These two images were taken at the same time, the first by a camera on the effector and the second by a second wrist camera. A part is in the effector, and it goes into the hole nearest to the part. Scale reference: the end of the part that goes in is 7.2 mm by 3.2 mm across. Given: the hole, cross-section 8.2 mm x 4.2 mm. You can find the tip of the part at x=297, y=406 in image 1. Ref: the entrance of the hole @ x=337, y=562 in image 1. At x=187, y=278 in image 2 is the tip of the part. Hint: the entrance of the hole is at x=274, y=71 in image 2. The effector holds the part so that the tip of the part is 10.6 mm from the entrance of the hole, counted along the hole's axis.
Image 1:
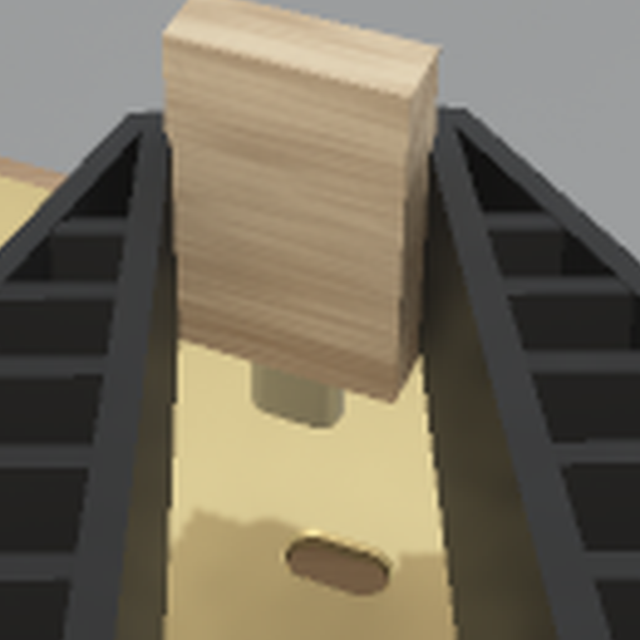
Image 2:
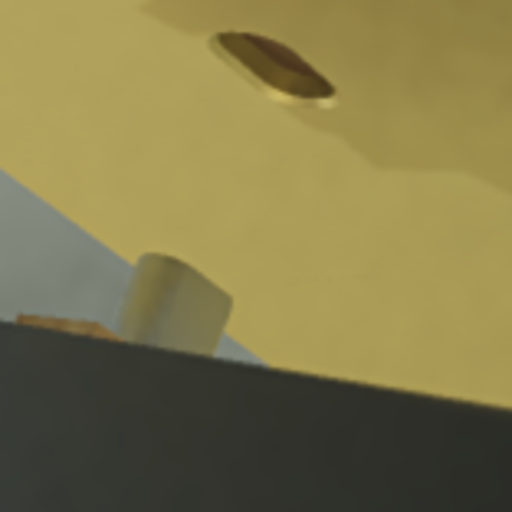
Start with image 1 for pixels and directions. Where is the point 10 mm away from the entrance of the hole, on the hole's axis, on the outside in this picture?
x=339, y=474
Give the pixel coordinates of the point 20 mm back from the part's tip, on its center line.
x=298, y=209
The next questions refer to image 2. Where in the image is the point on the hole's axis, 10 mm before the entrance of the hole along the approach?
x=209, y=234
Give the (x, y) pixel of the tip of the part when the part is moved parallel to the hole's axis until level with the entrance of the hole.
x=253, y=115
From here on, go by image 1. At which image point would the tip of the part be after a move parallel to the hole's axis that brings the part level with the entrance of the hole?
x=296, y=499
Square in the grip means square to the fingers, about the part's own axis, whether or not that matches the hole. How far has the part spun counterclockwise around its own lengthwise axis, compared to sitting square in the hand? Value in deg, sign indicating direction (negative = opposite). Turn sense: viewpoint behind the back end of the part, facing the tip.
-23
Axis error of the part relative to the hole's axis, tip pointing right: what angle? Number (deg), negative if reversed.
0
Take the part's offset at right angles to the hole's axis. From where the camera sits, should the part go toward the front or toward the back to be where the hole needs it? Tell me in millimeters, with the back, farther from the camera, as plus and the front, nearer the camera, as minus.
-6.2 mm
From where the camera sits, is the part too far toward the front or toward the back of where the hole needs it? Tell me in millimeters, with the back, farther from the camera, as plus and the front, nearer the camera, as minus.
+6.2 mm
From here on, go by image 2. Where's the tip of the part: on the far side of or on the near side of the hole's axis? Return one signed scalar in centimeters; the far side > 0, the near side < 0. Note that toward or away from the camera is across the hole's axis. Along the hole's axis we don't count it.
0.70
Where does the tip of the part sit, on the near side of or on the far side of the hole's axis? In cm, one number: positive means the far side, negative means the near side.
0.70
